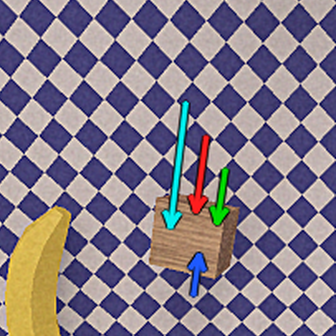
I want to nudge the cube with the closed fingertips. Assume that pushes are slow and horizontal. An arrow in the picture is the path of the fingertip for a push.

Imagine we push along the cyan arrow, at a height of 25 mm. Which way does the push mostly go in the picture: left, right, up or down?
down

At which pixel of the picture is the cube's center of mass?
[196, 234]

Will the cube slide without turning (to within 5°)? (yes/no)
no
